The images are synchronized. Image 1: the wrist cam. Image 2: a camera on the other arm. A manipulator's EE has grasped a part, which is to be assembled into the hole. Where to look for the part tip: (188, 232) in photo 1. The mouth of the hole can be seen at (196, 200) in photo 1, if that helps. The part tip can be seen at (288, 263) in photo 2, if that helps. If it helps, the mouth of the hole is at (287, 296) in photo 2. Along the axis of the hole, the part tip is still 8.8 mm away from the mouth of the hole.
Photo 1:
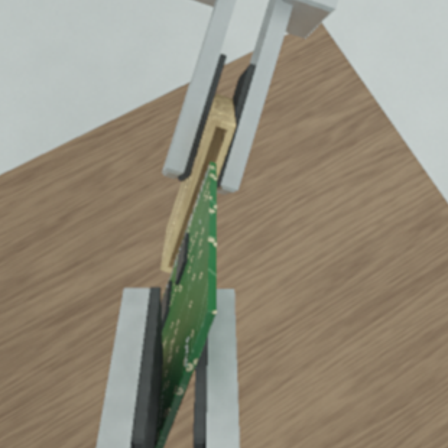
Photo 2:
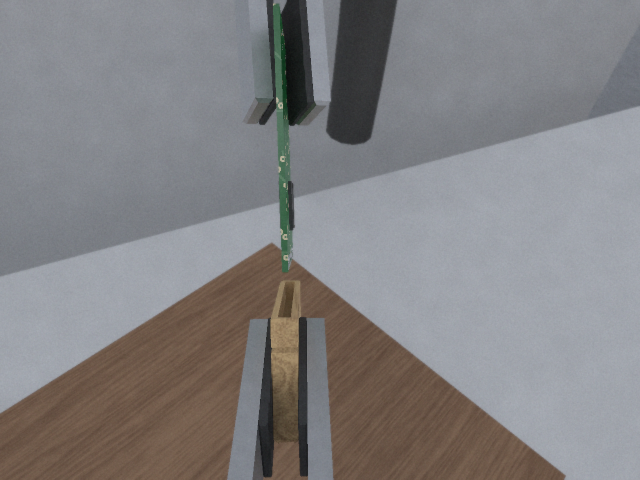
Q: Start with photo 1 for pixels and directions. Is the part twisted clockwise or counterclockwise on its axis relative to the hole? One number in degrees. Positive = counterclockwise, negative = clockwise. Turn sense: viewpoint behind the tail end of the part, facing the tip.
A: 0.0
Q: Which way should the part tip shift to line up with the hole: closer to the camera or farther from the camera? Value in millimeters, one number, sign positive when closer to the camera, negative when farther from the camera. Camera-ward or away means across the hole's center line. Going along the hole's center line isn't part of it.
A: 5.5
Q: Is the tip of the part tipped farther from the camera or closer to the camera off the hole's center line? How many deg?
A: closer, 3.2°
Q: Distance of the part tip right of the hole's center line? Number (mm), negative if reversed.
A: -1.5
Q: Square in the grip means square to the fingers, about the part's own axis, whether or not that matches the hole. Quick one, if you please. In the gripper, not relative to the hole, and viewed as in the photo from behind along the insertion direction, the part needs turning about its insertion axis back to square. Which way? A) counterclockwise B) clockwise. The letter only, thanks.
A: A
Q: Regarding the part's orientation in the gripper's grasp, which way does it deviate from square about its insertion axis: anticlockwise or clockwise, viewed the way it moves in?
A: Clockwise
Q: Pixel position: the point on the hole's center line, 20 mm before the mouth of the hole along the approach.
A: (194, 230)
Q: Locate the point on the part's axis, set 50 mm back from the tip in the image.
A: (179, 349)
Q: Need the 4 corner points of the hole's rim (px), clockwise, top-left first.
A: (216, 125), (227, 129), (178, 270), (167, 267)
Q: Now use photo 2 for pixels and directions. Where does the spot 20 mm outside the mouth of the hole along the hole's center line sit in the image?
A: (286, 227)
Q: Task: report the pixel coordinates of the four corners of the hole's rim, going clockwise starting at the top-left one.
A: (285, 281), (295, 281), (290, 317), (277, 317)
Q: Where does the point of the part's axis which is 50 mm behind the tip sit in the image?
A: (282, 92)
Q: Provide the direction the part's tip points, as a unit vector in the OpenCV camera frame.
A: [0.03, 1.00, 0.07]
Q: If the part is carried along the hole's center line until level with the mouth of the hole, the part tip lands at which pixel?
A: (289, 292)
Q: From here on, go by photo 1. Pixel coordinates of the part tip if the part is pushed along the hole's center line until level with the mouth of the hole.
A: (189, 219)
